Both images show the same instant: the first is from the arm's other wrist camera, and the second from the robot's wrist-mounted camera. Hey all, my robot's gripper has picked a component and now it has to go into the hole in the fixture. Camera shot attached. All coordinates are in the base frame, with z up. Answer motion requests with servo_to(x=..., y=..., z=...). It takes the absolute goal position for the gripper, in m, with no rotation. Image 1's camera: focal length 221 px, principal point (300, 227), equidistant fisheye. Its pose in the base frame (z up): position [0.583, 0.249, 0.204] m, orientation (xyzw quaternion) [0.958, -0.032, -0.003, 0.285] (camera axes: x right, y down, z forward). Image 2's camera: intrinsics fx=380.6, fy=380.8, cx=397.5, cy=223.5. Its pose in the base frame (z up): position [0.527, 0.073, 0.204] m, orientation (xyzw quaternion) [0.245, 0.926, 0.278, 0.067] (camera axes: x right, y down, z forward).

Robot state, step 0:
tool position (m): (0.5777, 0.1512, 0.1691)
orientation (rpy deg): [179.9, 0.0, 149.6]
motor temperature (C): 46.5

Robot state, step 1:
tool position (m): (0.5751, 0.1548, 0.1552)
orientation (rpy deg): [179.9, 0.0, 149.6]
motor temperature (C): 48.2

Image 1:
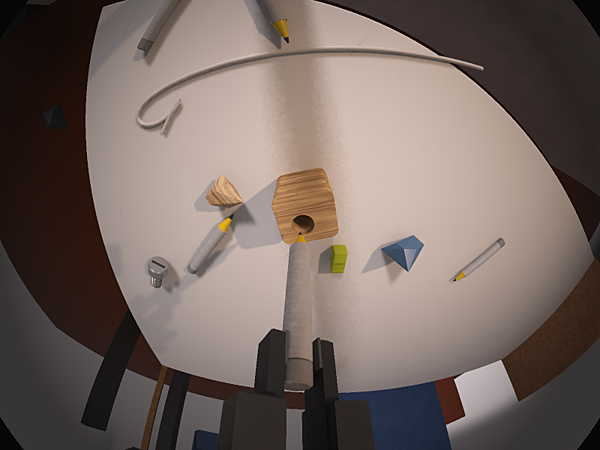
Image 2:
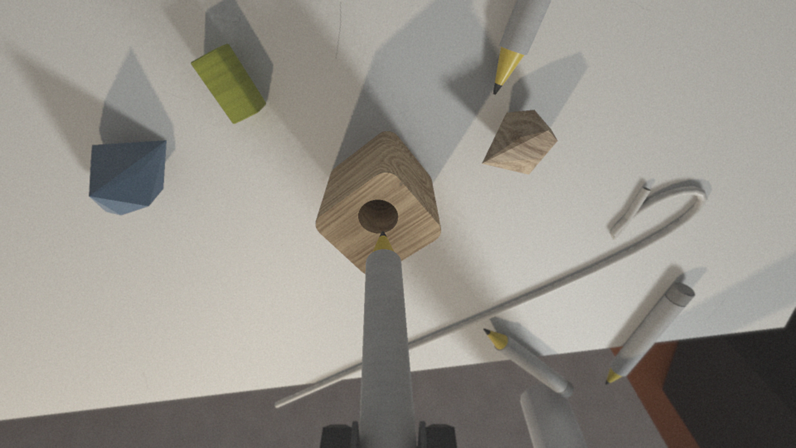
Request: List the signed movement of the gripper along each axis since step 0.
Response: (-0.0026, 0.0036, -0.0139)

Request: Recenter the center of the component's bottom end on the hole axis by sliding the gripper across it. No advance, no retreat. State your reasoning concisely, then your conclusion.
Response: Now at (0.5751, 0.1548, 0.1552)
Move by (0.0022, -0.0011, 0.0000)
x: 0.5751 + 0.0022 = 0.5773
y: 0.1548 - 0.0011 = 0.1537
z: 0.1552 + 0.0000 = 0.1552
Answer: servo_to(x=0.5773, y=0.1537, z=0.1552)

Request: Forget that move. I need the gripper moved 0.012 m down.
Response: servo_to(x=0.5751, y=0.1548, z=0.1432)
